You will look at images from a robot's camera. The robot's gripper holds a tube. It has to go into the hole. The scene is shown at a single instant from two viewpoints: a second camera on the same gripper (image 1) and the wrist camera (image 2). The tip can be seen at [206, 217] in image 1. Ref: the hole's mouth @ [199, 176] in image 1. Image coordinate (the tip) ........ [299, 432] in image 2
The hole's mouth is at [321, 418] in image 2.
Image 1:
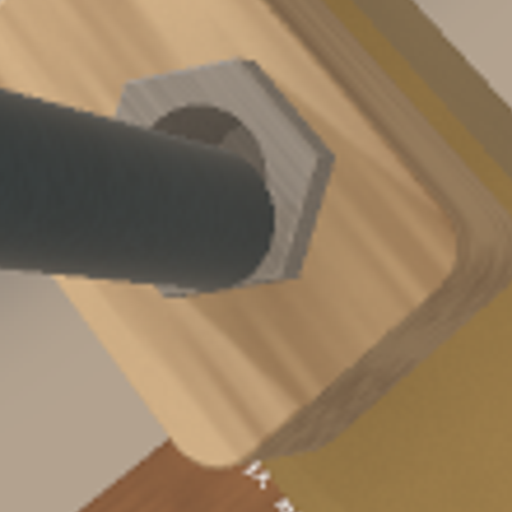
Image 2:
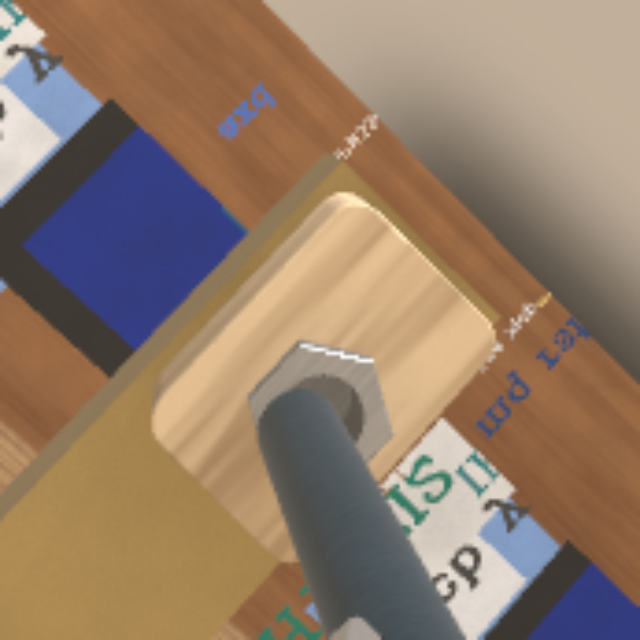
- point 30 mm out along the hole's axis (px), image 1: [87, 164]
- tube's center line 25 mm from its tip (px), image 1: [124, 202]
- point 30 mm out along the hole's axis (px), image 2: [336, 454]
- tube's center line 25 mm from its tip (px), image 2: [315, 468]
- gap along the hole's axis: 1.8 mm
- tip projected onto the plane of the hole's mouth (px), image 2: [298, 430]
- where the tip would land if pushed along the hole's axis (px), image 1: [212, 218]
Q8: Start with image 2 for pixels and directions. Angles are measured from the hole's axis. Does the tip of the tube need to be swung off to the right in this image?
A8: Yes.
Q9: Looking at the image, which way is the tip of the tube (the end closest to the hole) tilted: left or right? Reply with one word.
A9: left
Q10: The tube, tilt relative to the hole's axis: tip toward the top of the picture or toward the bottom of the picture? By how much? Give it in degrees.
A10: 2° up
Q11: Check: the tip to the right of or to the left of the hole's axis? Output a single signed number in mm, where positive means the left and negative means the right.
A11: 4.2
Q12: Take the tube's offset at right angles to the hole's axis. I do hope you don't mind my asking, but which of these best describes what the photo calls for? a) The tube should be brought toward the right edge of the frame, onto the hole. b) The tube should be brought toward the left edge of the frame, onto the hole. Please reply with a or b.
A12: a
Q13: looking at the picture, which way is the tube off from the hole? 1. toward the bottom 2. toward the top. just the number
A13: 1
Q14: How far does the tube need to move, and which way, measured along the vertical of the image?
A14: 1.9 mm toward the top
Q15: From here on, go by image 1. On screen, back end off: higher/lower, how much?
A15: Higher, 2°
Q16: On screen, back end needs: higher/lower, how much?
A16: Lower, 2°
